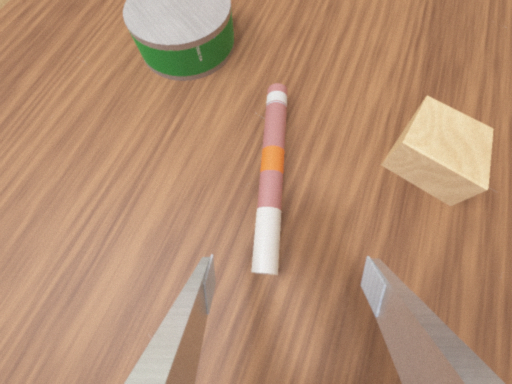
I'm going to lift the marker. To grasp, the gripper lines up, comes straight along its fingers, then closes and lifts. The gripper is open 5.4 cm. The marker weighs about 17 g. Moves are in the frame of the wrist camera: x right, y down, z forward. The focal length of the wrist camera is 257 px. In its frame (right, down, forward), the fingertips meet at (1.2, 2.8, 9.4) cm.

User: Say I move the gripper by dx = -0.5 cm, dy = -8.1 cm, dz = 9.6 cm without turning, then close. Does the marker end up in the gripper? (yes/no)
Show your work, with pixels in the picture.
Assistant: Open fingertips: (229, 120) and (302, 119)
Their height above the table: 1.4 cm
Way in: clear.
The fingers overlap it by 1.0 cm from their tips.
Width at the pads: 1.5 cm
Once gripped, the pads press on it about 10° from head-on.
Weight: about 17 g
Center of mass: (271, 170)
The pads can hold that.
Answer: yes

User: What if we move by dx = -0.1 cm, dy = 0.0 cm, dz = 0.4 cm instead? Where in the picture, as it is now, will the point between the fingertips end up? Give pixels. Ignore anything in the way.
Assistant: (284, 266)
